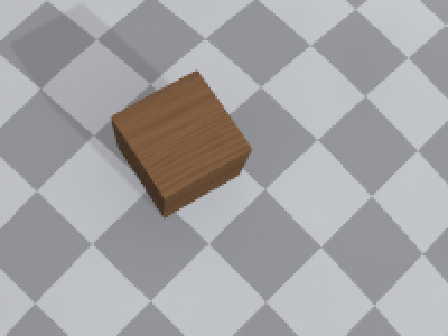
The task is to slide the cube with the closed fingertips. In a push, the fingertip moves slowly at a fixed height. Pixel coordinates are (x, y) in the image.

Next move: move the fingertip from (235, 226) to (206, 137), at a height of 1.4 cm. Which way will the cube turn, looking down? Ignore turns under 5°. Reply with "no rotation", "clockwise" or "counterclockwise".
counterclockwise
